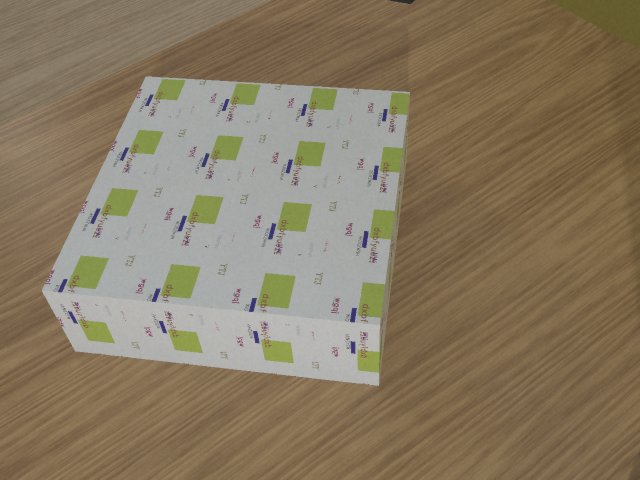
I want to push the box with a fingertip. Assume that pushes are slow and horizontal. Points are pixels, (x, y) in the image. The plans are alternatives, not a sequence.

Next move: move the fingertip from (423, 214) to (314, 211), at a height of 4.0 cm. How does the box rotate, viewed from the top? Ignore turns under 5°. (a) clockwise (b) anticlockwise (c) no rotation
c

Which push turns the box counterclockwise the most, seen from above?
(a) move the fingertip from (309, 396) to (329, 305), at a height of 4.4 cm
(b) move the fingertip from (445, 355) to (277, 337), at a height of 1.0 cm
(a)

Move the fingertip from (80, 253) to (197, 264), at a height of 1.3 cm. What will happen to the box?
It slides, and turns counterclockwise by about 10° (seen from above).

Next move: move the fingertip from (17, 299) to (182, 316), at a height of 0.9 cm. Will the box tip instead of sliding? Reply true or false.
false

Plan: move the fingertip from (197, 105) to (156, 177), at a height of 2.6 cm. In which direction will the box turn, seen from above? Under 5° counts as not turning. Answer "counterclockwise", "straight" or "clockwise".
counterclockwise

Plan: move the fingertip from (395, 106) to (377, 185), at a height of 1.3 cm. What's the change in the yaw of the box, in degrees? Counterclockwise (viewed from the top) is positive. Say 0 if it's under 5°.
-16

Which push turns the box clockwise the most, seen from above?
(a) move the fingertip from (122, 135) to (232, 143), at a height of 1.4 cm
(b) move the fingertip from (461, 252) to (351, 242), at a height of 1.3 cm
(a)

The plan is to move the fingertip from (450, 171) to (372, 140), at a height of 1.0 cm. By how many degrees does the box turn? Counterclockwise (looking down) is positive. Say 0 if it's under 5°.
20
